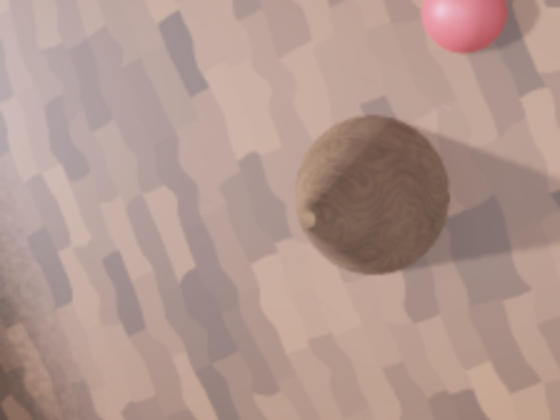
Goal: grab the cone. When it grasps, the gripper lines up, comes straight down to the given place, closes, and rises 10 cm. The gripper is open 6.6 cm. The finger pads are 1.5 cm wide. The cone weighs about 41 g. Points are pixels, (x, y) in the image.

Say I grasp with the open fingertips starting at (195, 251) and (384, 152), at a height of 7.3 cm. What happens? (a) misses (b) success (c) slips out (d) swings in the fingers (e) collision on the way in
a
